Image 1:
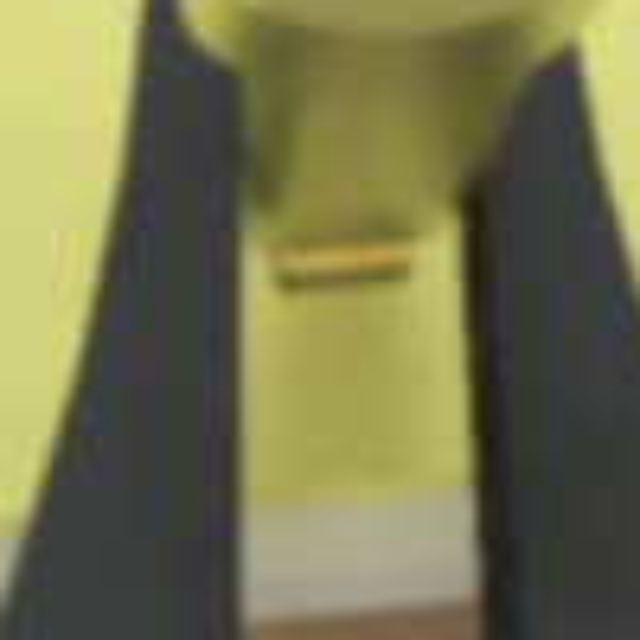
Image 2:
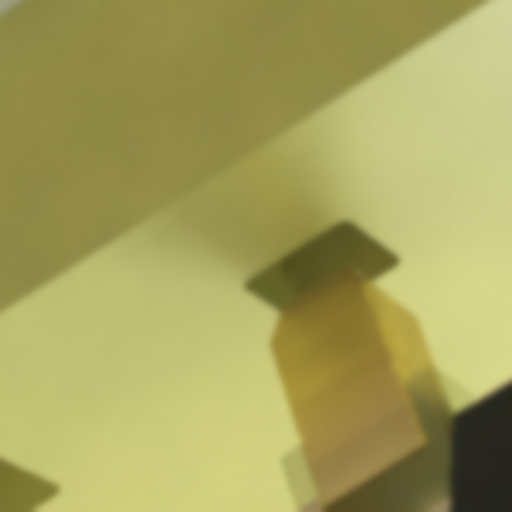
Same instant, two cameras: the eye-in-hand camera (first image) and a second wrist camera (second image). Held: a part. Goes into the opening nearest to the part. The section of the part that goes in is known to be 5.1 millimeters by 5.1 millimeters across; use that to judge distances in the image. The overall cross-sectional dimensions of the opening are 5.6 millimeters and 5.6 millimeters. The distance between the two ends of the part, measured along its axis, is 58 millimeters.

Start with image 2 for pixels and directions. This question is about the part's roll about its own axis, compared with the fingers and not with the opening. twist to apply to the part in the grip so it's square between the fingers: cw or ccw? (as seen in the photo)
cw

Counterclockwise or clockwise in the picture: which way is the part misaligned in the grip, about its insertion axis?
counterclockwise

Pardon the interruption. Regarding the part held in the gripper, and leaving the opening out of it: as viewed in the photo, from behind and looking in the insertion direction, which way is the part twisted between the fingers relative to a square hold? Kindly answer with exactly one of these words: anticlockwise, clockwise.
anticlockwise
